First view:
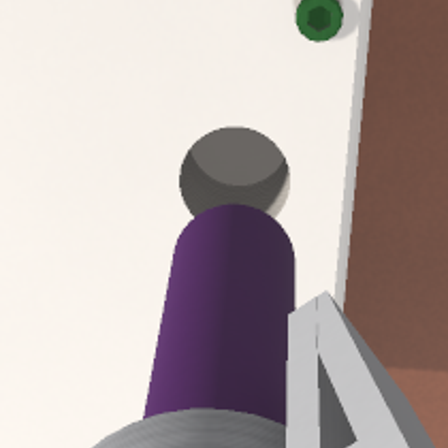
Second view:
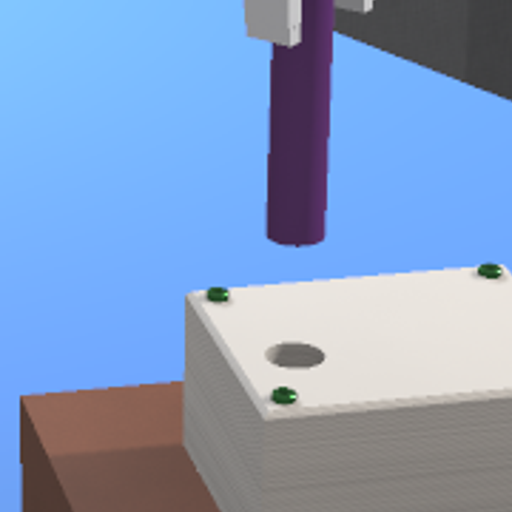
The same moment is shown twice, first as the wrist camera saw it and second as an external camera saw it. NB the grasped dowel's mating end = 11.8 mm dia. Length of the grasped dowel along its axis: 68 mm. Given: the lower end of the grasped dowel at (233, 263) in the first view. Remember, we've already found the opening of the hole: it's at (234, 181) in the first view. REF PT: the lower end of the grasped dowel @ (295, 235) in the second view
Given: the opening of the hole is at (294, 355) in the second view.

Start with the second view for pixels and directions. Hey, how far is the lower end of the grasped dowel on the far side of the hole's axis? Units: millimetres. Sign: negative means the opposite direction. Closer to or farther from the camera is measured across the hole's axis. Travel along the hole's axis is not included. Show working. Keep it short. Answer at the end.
The second view: leading end at (295, 235), hole at (294, 355)
The first view: leading end at (233, 263), hole at (234, 181)
Let g be the gap along the axis, d the offset away from the second view's camera, and s the offset to the right in the second view
s ≈ -0.7 mm
In the second view it looks 24.0 mm out along the axis: 0.9 g + 0.43 d = 24.0
In the first view it looks 7.7 mm out along the axis: 0.28 g + 0.92 d - 0.26 s = 7.7
Solving: g = 26.6 mm, d = 0.1 mm
=> 0.1
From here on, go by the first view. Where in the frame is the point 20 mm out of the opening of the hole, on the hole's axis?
(229, 238)
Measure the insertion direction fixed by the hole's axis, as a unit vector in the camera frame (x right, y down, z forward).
[0.03, -0.44, 0.90]
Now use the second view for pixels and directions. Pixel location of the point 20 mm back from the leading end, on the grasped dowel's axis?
(298, 141)
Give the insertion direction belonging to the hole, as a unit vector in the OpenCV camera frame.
[0.03, 0.93, 0.37]
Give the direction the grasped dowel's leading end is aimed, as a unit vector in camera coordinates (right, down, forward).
[0.03, 0.93, 0.37]
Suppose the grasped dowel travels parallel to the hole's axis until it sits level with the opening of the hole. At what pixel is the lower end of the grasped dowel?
(291, 355)
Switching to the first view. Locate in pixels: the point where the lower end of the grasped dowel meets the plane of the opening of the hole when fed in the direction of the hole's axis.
(240, 184)
